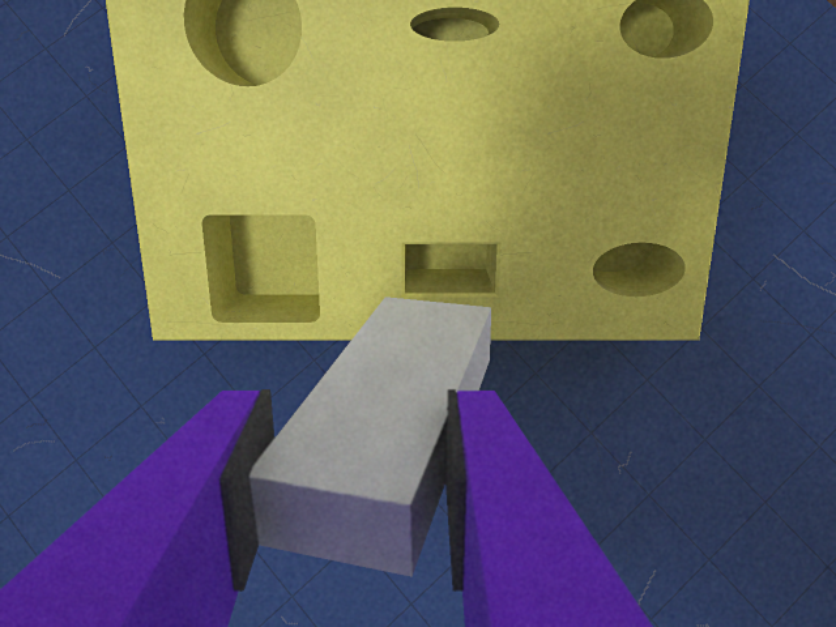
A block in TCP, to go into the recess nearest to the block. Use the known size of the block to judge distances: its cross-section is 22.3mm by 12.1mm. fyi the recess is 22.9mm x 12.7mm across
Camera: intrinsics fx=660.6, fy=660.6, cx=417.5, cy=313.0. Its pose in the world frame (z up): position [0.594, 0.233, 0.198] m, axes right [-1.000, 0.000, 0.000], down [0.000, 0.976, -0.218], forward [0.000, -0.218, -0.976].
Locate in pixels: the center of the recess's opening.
(450, 270)
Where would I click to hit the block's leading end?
(437, 328)
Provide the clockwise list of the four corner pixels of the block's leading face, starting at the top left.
(385, 296), (491, 307), (489, 359), (387, 347)
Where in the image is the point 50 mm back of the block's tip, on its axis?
(353, 481)
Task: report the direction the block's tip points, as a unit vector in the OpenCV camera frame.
[0.27, -0.42, 0.87]
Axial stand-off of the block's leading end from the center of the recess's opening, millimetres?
31.0 mm
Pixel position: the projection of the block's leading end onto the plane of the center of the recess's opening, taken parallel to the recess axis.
(434, 285)
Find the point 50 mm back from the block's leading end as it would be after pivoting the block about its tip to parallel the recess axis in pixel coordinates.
(447, 454)
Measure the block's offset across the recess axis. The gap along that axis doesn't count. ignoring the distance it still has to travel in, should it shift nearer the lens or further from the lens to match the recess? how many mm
nearer the lens, 3.5 mm
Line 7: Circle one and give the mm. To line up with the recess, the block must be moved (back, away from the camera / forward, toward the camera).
Forward, toward the camera, 3.5 mm
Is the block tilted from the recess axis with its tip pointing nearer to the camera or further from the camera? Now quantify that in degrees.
nearer, 5 degrees
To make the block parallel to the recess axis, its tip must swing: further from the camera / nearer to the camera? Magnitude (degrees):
further, 5 degrees
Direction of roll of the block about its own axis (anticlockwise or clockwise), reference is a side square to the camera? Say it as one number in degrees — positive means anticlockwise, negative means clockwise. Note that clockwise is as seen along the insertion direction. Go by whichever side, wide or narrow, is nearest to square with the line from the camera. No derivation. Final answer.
+26
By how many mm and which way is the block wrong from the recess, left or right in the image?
4.6 mm left
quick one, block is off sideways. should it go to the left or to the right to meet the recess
to the right
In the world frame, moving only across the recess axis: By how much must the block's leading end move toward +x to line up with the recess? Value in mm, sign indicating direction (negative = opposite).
-4.1
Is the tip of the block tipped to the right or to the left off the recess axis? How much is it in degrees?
right, 16 degrees
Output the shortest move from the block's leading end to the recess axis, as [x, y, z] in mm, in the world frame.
[-4.1, -3.5, 2.2]
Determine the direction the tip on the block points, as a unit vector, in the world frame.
[-0.27, -0.60, -0.76]
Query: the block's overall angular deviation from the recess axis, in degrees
17 degrees
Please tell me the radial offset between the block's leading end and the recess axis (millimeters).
5.8 mm
